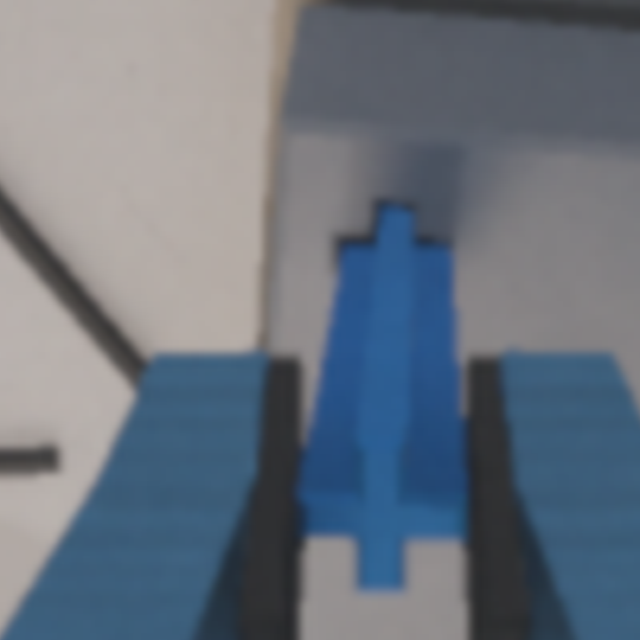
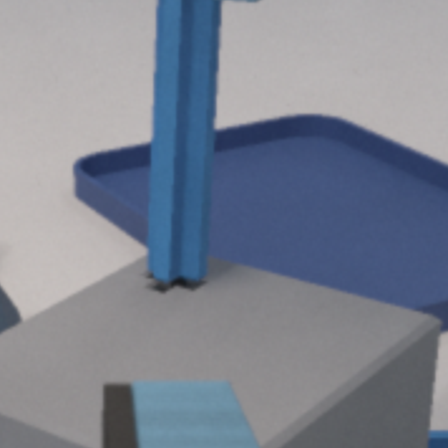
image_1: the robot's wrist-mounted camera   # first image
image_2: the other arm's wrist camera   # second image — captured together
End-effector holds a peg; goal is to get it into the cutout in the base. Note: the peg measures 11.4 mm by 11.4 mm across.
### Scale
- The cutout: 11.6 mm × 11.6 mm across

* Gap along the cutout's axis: 0.8 mm
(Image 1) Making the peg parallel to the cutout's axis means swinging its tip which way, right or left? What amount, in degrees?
Left, 1.5°
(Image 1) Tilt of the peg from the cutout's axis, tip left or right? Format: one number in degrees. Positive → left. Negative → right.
-1.5
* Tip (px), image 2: (176, 275)
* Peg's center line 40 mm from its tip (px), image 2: (186, 60)
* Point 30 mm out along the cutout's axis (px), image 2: (173, 125)
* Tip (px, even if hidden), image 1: (397, 260)
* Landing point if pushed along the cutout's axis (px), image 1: (397, 257)
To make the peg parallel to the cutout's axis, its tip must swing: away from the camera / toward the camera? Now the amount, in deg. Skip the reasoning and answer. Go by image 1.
Toward, 7.7°
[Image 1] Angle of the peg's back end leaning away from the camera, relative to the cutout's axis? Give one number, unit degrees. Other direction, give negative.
-7.7
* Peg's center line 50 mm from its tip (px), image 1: (386, 440)
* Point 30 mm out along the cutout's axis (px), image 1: (393, 390)
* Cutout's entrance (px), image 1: (390, 257)
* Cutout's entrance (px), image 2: (173, 278)
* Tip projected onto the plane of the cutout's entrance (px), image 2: (176, 279)
